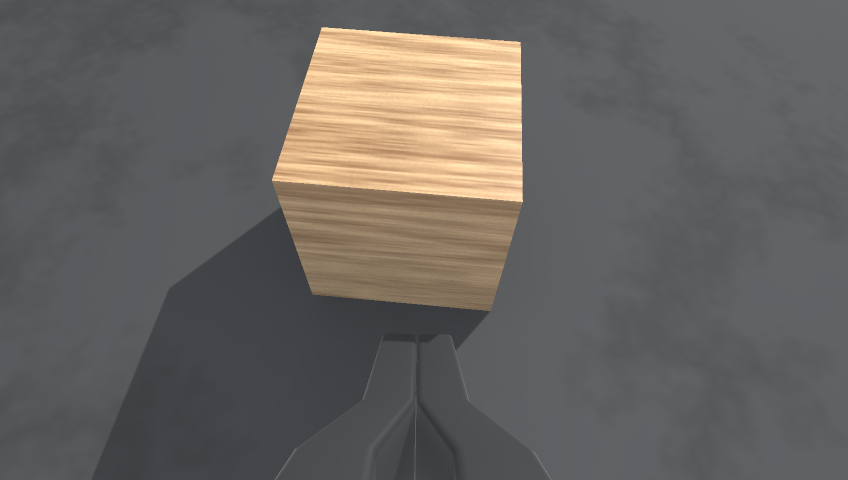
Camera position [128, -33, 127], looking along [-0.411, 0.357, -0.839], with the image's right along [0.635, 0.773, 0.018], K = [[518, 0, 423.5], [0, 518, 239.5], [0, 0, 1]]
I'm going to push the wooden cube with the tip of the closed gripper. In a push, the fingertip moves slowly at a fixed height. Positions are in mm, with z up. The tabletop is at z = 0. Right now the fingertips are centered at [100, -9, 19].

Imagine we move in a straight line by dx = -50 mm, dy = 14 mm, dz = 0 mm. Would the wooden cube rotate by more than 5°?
Yes.

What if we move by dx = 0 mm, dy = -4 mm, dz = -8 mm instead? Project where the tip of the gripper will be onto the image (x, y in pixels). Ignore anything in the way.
[401, 394]

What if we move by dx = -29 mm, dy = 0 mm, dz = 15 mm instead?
[330, 245]

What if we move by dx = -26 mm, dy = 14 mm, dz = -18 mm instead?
[394, 288]

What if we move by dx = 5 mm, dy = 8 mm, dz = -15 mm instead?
[453, 387]

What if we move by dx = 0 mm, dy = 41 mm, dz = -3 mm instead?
[546, 272]
